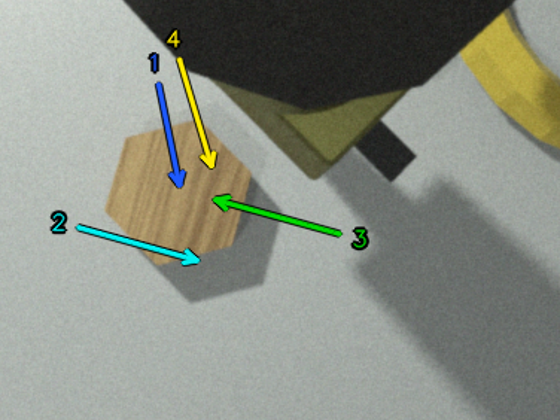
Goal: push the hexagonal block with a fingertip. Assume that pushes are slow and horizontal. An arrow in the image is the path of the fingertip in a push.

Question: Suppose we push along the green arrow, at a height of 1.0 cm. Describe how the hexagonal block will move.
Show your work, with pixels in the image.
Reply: The push goes from (339, 233) to (215, 199).
In the image, it goes mostly left.
The center of mass is at (180, 192).
The push's line passes through the center of mass.
Pushing left, through the center of mass, slides it with almost no turn.
Answer: It slides along with almost no turn.
